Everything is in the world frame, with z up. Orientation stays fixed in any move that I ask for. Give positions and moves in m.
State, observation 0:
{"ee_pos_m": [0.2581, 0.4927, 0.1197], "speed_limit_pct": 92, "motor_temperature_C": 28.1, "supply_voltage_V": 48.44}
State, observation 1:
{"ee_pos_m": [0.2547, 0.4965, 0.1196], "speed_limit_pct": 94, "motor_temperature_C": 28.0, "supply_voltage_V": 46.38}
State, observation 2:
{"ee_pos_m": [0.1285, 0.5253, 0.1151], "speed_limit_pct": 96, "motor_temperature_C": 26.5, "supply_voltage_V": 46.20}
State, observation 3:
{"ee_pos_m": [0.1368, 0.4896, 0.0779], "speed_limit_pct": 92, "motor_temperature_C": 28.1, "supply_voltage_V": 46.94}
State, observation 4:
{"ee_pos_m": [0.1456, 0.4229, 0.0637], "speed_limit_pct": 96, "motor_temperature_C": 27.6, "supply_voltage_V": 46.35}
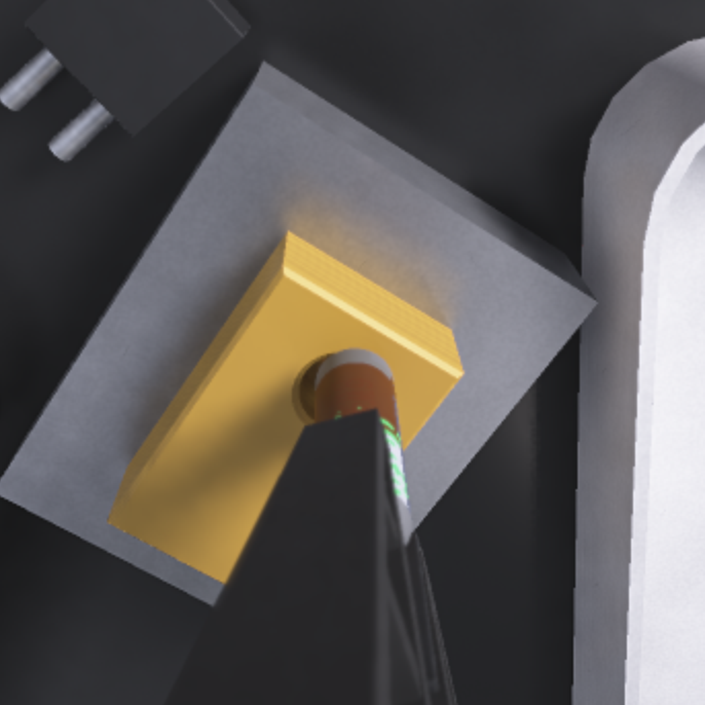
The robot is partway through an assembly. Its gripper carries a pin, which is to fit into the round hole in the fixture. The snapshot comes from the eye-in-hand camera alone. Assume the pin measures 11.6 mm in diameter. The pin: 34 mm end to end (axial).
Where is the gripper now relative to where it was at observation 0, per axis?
[-0.1125, -0.0698, -0.0560]
